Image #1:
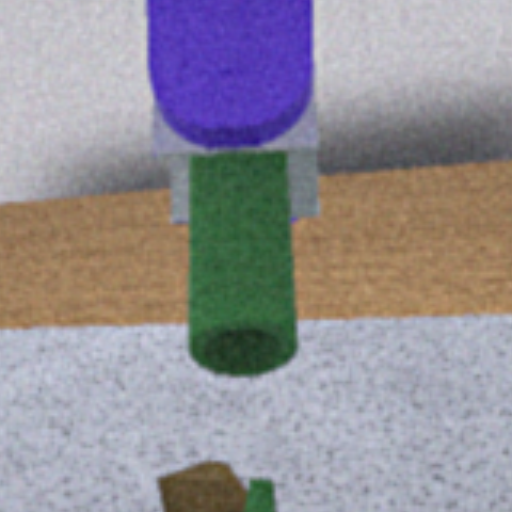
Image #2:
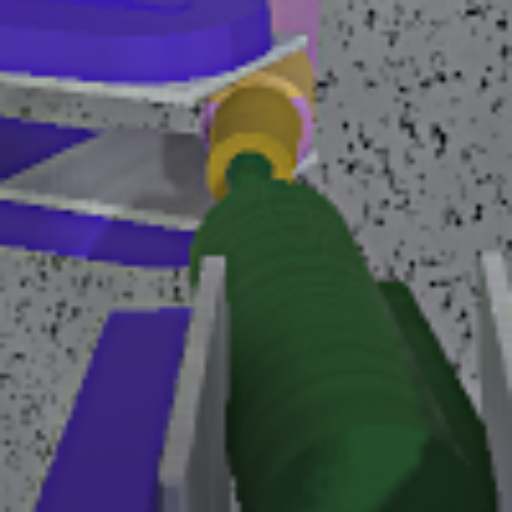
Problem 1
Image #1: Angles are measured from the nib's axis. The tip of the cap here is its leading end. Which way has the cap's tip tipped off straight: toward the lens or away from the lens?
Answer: Toward the lens, by 10°.

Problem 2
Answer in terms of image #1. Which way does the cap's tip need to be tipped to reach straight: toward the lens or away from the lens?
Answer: Away from the lens, by 10°.

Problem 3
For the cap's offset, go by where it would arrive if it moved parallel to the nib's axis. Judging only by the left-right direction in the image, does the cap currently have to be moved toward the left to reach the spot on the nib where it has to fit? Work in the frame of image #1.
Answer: No

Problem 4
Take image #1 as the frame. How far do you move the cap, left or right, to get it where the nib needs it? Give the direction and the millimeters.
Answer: 2.3 mm right

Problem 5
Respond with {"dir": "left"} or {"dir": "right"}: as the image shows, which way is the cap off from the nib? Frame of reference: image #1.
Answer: {"dir": "left"}

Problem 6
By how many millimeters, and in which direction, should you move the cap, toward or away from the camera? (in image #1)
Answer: 3.3 mm toward the camera

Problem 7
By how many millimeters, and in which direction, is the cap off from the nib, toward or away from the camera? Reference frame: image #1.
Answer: 3.3 mm away from the camera

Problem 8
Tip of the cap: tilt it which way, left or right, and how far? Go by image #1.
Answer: 2° to the left

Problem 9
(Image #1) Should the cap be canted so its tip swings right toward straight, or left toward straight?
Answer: Left
